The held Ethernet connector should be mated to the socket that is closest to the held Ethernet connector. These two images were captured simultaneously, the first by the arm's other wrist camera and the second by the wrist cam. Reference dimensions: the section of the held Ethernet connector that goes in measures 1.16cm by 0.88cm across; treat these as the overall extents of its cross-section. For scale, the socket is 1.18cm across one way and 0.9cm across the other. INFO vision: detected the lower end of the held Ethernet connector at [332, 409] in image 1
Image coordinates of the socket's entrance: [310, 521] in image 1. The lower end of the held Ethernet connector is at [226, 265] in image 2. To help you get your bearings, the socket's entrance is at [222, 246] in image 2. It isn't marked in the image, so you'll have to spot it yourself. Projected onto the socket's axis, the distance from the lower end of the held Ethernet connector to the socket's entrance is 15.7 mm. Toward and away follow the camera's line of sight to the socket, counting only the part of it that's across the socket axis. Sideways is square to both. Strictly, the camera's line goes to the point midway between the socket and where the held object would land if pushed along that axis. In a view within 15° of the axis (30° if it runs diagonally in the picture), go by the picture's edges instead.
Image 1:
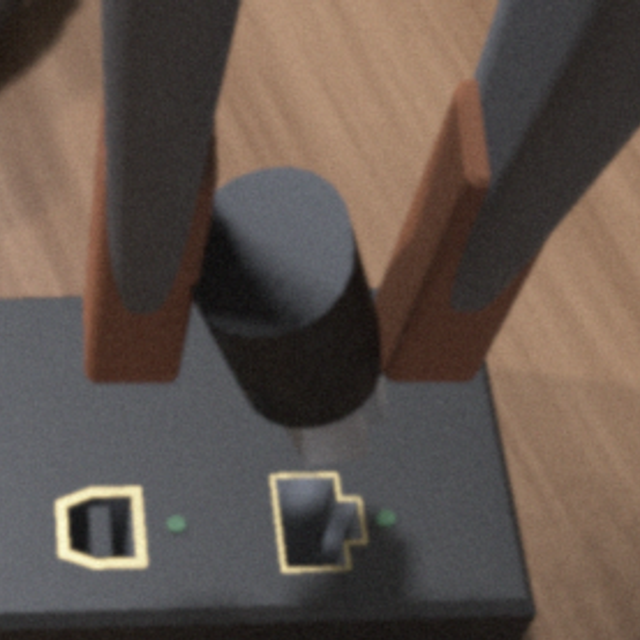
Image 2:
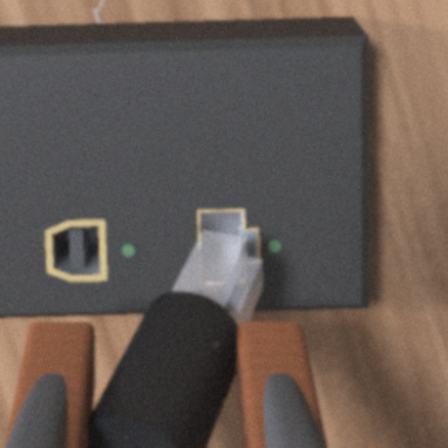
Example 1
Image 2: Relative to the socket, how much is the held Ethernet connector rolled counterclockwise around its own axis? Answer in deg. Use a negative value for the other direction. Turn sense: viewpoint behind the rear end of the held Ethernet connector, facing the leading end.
-2
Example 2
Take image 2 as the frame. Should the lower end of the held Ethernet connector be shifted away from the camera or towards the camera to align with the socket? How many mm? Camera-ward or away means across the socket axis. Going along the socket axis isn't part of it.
away, 3.8 mm
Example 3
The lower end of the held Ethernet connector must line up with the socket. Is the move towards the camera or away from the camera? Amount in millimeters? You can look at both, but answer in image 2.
away, 3.8 mm
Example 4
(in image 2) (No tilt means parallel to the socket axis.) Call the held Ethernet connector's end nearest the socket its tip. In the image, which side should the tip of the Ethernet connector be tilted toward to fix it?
Left
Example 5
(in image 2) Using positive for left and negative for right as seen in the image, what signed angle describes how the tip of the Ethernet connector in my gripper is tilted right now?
-21°
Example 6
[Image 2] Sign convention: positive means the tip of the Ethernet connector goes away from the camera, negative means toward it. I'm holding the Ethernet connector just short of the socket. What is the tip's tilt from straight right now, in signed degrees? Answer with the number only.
-12
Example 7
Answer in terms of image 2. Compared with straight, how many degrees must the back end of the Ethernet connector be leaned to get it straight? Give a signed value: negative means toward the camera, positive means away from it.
-12°
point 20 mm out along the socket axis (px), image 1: [345, 416]
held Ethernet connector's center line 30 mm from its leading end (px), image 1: [284, 292]
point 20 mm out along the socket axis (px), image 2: [228, 303]
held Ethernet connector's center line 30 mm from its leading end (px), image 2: [157, 414]
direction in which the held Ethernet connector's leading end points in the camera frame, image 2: [0.33, -0.38, 0.87]
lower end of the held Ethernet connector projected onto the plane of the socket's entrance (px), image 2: [221, 224]
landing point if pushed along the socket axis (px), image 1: [306, 492]
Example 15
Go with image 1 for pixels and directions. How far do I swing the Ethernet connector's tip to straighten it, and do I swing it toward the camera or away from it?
21°, toward the camera
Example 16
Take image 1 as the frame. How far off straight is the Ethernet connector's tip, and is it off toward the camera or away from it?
21°, away from the camera
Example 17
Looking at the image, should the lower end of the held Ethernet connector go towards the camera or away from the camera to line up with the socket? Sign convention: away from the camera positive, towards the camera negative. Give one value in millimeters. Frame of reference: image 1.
-3.5
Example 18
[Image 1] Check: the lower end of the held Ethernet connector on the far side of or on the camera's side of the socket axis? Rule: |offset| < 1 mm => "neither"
far side
